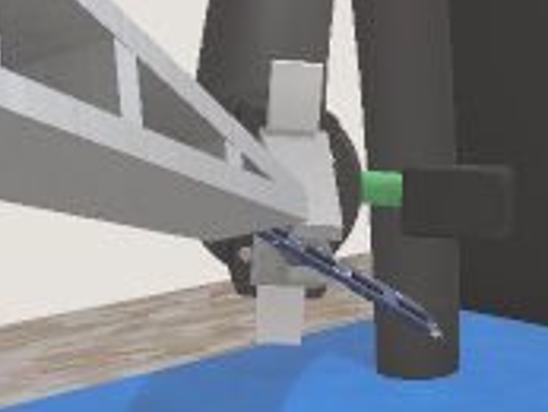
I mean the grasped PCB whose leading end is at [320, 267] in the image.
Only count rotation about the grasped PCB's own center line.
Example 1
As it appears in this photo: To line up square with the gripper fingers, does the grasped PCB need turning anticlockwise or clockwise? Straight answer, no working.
anticlockwise

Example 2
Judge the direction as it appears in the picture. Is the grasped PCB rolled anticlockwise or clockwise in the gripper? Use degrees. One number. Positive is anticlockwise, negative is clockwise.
-25

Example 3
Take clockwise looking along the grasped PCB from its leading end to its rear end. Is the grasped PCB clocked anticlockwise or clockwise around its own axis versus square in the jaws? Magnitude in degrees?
clockwise, 25°
